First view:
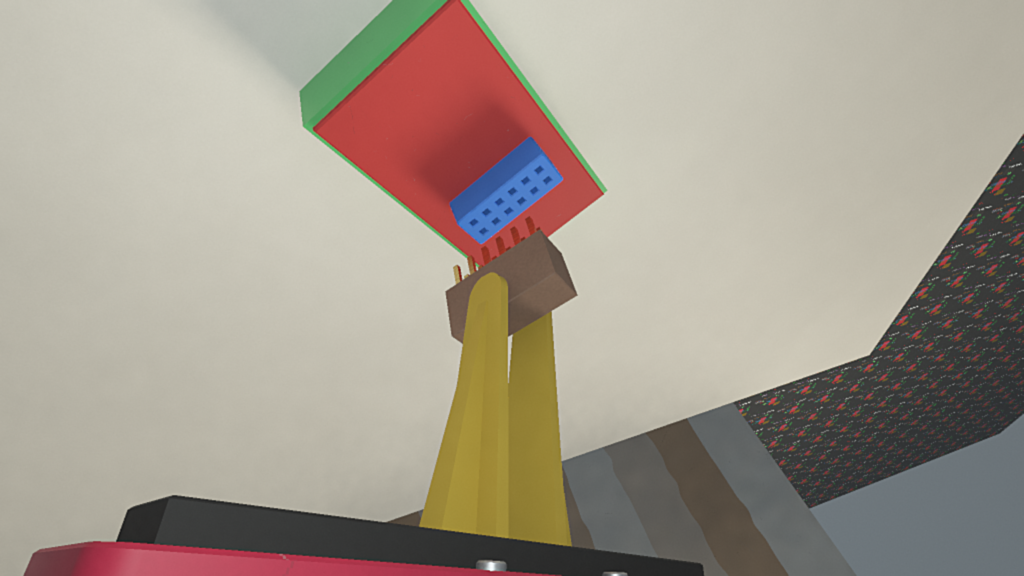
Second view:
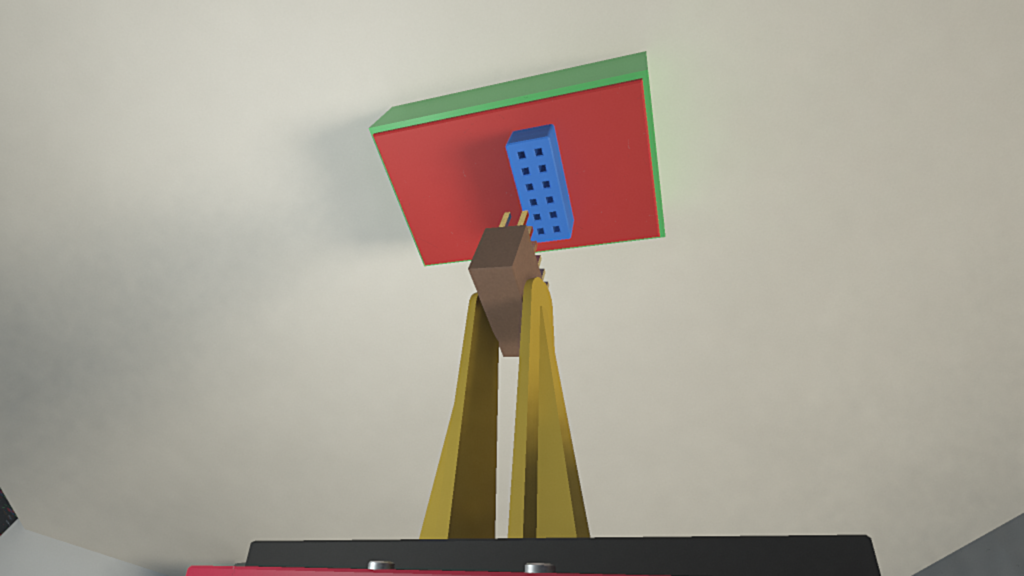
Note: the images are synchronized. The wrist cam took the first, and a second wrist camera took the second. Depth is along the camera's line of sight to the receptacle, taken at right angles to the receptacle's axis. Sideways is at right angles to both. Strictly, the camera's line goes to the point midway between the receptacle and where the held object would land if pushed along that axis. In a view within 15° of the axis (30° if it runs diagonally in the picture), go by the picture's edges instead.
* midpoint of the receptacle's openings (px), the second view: x=539, y=193
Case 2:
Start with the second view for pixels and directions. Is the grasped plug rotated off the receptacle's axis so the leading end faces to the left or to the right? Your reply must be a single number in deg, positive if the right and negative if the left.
1
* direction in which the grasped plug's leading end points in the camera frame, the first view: [-0.18, -0.70, 0.69]
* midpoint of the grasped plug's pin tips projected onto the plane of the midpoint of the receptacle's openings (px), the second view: x=536, y=222
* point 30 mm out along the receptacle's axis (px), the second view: x=523, y=246
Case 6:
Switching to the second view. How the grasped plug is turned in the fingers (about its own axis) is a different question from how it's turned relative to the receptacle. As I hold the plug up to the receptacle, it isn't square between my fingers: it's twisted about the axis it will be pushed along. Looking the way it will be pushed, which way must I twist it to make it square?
Counterclockwise
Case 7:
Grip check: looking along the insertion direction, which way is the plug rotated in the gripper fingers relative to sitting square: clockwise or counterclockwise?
Clockwise
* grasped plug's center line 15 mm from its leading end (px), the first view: x=506, y=285
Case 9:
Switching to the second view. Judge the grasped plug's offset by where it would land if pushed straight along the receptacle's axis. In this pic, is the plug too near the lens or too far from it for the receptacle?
Too far
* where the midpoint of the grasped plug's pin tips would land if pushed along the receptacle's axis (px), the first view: x=481, y=214
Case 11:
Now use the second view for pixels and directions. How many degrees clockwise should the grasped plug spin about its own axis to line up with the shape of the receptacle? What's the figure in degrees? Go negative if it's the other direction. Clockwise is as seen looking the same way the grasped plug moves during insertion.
-1
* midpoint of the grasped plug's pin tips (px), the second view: x=528, y=250
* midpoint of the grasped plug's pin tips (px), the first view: x=497, y=248
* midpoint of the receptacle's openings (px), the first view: x=510, y=201
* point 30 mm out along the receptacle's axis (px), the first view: x=545, y=265
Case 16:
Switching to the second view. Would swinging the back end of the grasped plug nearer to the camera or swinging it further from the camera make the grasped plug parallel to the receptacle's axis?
nearer
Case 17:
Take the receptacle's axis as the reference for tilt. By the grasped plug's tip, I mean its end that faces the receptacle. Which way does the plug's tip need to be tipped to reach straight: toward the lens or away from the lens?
Away from the lens, by 7°.
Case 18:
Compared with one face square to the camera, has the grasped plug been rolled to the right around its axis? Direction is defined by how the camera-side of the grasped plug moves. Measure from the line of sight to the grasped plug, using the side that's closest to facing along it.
no
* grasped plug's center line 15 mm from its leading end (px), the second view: x=516, y=285
